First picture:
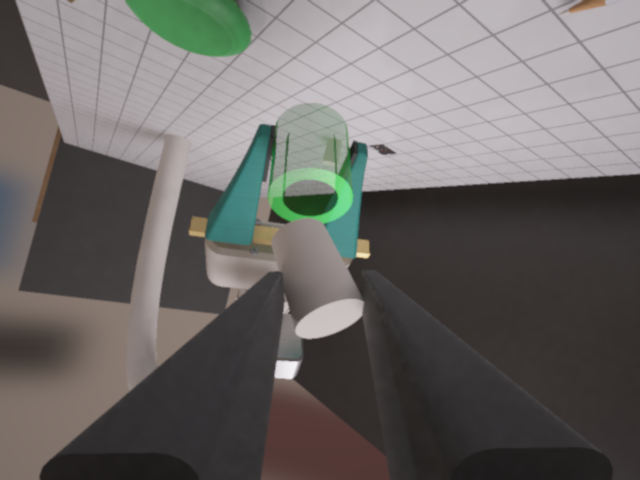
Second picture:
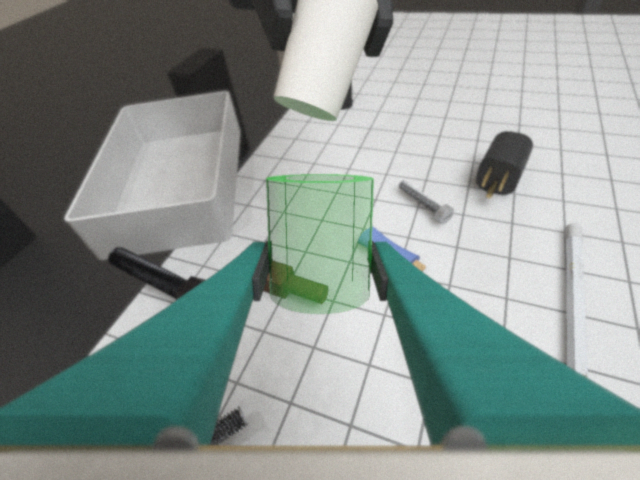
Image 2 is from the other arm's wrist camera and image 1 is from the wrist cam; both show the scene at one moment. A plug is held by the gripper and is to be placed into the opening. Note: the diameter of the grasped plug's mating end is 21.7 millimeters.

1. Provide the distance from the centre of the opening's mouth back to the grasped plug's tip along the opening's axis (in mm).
20.6

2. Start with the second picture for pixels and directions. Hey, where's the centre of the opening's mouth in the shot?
[320, 177]

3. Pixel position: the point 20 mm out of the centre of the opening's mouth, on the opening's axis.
[320, 110]

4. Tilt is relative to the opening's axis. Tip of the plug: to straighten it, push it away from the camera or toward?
Away

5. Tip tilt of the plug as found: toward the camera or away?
As found, the tip is tilted 6° toward the camera.

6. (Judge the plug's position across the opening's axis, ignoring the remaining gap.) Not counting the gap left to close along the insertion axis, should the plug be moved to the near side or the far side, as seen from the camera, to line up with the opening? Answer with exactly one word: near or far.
near

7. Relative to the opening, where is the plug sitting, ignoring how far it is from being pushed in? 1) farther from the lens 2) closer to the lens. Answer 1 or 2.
1

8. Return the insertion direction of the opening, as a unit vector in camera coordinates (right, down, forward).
[0.00, 0.97, 0.25]

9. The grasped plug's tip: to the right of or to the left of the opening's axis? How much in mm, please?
4.4 mm left

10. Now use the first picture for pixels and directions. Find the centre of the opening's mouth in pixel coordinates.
[310, 199]

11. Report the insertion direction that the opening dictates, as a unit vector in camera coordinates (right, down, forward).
[0.00, -0.82, 0.57]

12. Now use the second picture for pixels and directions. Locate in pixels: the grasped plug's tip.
[305, 109]

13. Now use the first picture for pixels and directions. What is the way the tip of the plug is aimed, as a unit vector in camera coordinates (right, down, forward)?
[-0.33, -0.76, 0.56]

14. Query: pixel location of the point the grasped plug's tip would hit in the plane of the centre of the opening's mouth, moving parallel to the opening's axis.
[300, 194]

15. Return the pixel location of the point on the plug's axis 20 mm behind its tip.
[317, 283]

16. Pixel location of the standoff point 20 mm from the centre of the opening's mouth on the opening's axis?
[309, 240]

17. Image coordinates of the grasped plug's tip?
[298, 237]

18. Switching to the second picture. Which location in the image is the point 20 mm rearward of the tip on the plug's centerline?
[326, 42]

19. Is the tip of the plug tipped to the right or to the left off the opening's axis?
Left

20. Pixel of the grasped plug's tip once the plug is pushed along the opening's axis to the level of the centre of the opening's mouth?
[306, 177]
